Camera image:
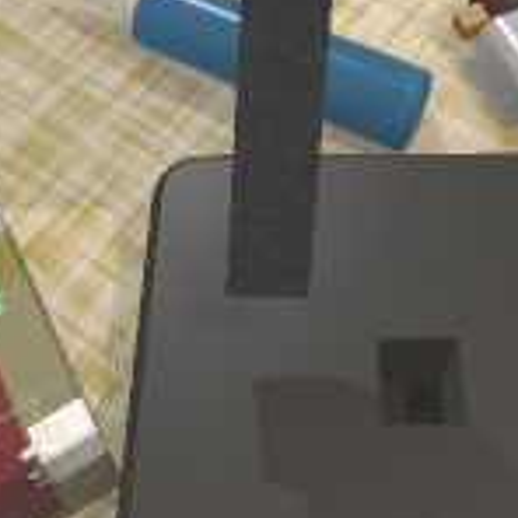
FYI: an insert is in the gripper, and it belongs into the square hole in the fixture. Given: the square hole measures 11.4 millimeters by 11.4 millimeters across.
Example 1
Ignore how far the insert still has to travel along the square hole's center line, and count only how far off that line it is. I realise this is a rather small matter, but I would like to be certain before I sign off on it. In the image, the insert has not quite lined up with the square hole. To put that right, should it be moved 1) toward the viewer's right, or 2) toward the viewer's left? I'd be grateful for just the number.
1
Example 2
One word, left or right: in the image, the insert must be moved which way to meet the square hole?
right
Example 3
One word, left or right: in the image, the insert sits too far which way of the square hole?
left
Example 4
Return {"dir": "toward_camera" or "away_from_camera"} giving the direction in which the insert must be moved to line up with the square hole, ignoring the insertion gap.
{"dir": "toward_camera"}
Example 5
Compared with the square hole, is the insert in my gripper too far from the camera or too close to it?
It's too far from the camera.
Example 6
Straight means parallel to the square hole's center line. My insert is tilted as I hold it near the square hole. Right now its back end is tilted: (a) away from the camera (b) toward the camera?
a
